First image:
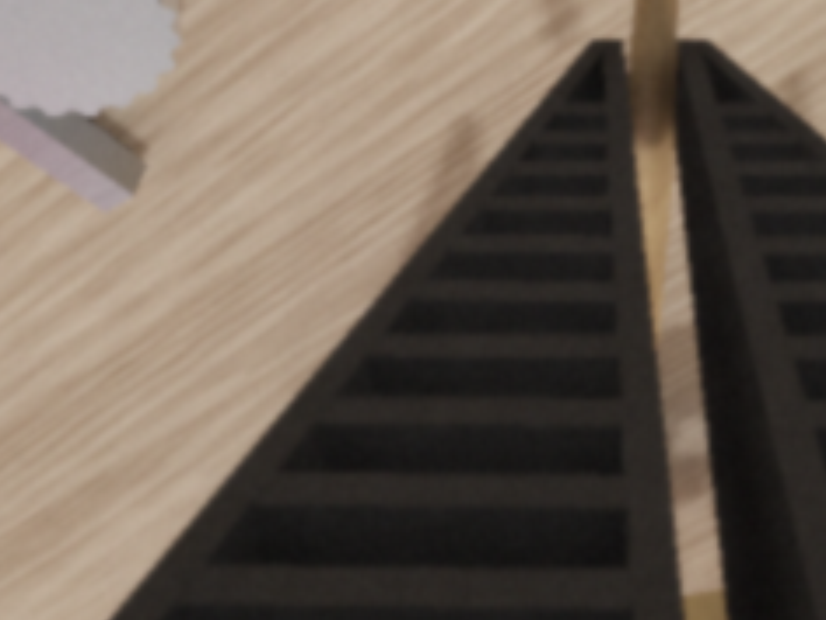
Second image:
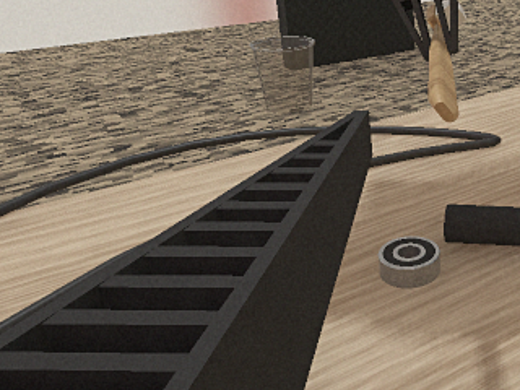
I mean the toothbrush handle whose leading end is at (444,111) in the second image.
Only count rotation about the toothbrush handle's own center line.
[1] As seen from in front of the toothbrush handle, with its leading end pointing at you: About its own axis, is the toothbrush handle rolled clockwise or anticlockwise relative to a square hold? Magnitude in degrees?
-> Anticlockwise, 22°

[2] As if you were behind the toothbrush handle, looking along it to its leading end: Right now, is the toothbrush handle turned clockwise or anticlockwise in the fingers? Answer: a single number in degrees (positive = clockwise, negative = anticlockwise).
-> +22

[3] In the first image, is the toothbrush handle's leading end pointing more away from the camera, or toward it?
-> Away
